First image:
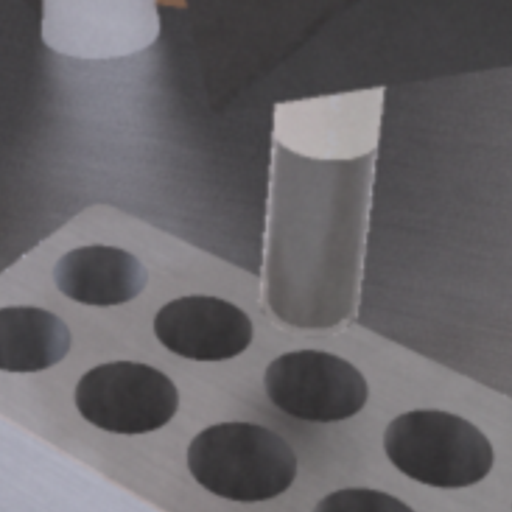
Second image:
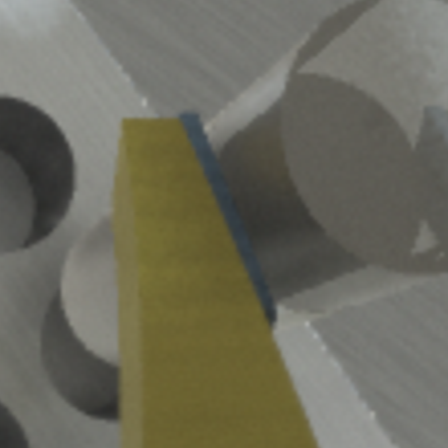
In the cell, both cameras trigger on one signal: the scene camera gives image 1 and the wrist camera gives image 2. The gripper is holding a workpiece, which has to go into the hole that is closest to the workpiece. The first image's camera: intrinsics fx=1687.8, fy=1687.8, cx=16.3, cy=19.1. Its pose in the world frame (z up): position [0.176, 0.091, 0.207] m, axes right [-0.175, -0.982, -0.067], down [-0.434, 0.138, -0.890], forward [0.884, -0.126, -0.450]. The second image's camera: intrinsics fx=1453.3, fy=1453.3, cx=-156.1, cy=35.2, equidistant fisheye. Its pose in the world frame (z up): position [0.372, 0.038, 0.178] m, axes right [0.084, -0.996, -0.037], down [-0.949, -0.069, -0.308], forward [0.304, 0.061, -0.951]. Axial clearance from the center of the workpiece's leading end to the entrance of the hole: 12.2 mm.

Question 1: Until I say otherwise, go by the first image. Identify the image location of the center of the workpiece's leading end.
(308,310)
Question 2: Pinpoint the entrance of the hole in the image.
(315,385)
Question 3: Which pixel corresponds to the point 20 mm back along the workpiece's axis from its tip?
(318,208)
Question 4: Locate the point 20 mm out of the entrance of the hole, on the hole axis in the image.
(327,291)
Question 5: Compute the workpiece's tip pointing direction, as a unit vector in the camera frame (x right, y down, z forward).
[0.00, 0.89, 0.45]
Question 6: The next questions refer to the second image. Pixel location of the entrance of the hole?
(119,341)
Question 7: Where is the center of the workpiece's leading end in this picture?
(138,290)
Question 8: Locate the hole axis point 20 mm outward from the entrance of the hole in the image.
(163,335)
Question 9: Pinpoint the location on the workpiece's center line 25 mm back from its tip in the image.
(207,251)
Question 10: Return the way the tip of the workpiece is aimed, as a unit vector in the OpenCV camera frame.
[-0.03, 0.29, 0.96]
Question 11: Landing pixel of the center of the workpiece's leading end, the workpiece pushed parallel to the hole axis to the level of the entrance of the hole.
(114,297)
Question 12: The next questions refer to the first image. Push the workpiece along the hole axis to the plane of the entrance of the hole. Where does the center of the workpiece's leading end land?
(301,366)
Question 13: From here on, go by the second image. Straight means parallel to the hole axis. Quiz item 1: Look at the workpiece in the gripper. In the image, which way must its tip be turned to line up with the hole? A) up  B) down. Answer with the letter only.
A
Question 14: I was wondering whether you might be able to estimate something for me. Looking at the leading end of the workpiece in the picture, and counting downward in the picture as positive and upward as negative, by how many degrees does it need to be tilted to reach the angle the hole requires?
-4°
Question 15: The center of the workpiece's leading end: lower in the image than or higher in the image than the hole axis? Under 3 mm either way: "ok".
Higher
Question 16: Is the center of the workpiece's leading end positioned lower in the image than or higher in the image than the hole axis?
Higher
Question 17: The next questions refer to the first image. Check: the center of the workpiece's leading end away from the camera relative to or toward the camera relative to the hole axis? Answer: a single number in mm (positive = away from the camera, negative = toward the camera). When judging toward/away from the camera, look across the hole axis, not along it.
4.0
